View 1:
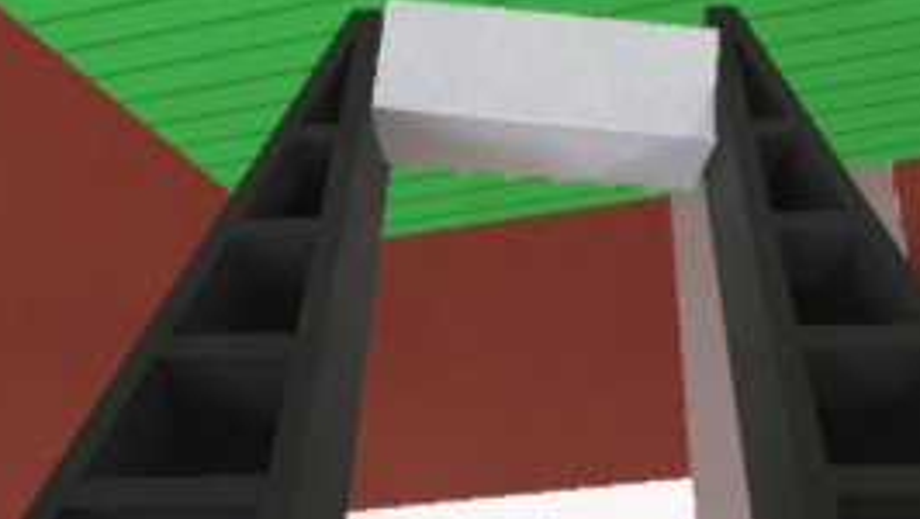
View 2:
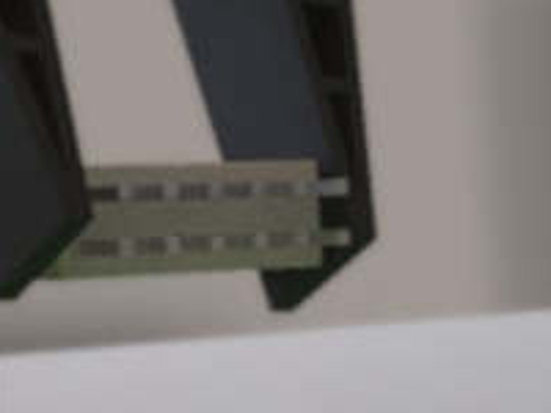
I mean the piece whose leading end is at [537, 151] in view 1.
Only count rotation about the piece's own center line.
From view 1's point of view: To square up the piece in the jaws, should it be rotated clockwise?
no
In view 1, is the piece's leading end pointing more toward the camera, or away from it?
away
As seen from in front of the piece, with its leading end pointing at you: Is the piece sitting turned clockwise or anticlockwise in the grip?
anticlockwise
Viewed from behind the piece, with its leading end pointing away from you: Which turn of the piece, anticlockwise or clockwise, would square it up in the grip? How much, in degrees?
anticlockwise, 5°
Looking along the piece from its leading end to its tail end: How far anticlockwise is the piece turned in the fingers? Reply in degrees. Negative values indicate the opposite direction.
5
